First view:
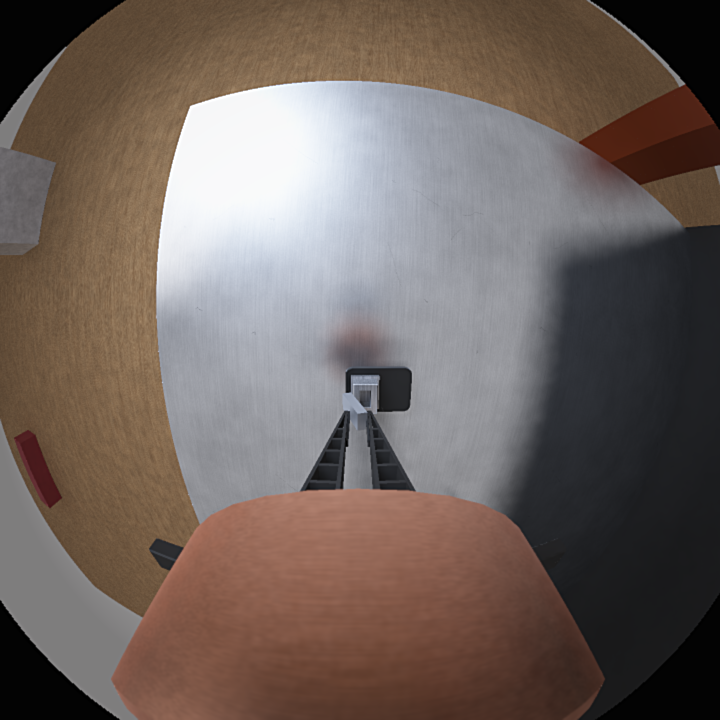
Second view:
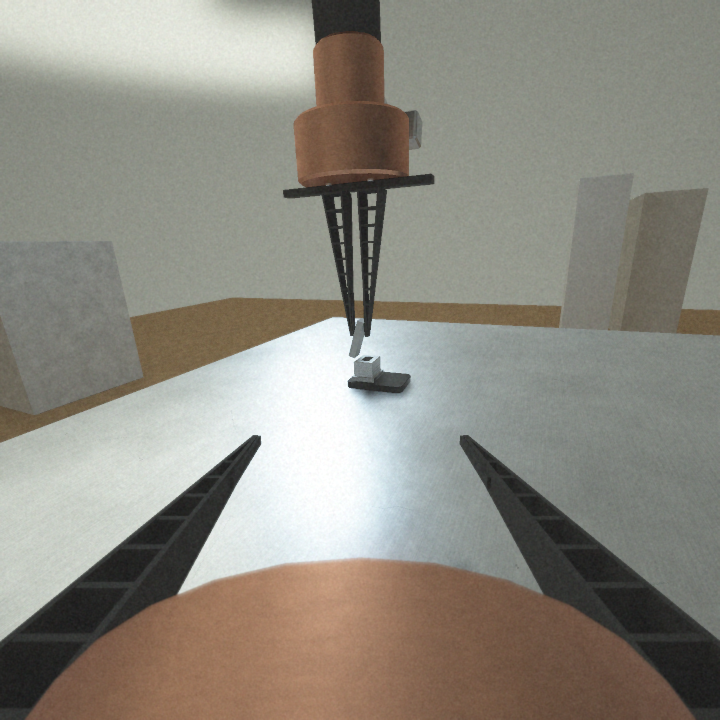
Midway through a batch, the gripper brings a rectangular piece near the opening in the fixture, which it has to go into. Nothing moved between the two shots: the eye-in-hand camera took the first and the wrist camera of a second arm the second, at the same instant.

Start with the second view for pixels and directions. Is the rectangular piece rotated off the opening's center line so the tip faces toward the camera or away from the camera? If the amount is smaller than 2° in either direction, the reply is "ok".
Away
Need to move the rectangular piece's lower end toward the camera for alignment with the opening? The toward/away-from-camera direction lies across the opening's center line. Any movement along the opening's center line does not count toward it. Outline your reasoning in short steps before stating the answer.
The second view: tip at (353, 355), opening at (367, 358)
The first view: tip at (346, 400), opening at (365, 399)
Let g be the gap along the axis, d the offset away from the second view's camera, and s the offset to the right in the second view
s ≈ -11.9 mm
In the second view it looks 3.4 mm out along the axis: 0.96 g + 0.29 d + 0.01 s = 3.4
In the first view it looks -0.1 mm out along the axis: 0.36 g - 0.89 d - 0.29 s = -0.1
Solving: g = 2.2 mm, d = 4.9 mm
=> Yes
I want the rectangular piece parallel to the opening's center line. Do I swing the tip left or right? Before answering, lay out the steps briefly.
Tip at (353, 355)
30 mm back along its center line: (361, 324)
If it were straight, that would be at (352, 322)
The difference has a component of 9.3 px right
At about 1.15 px/mm, that's 9.3 / 1.15 = 8.1 mm
Its tail end leans asin(8.1 / 30) = 16° that way, so its tip points left
=> Right
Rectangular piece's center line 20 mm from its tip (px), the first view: (355, 412)
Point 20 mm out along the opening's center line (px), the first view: (366, 410)
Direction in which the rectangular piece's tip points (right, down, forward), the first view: [-0.30, -0.23, 0.93]
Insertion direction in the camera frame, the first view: [0.00, -0.22, 0.98]
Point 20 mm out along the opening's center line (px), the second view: (366, 336)
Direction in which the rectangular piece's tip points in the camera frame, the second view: [-0.23, 0.88, 0.42]
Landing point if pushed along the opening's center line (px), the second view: (353, 357)
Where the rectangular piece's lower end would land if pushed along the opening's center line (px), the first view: (347, 399)
